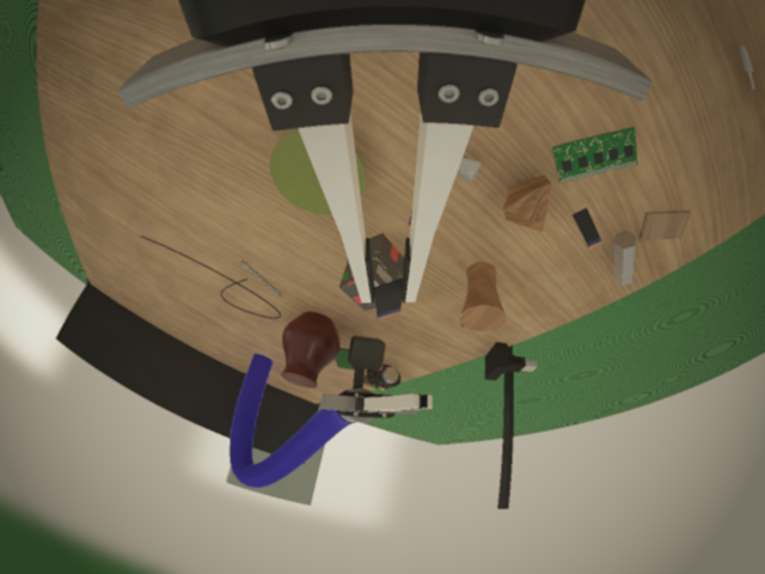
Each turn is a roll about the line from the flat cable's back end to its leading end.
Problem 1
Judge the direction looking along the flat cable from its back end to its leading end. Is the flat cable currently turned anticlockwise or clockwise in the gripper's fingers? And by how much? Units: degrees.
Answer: anticlockwise, 19.0 degrees
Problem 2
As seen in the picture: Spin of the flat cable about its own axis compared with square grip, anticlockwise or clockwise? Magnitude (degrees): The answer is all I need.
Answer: anticlockwise, 19.0 degrees
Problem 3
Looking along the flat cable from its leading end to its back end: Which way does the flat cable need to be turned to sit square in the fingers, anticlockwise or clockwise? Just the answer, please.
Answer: anticlockwise
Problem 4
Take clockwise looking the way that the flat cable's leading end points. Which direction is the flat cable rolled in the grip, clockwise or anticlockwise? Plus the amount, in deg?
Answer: anticlockwise, 19.0 degrees
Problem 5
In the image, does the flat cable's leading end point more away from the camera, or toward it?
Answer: away
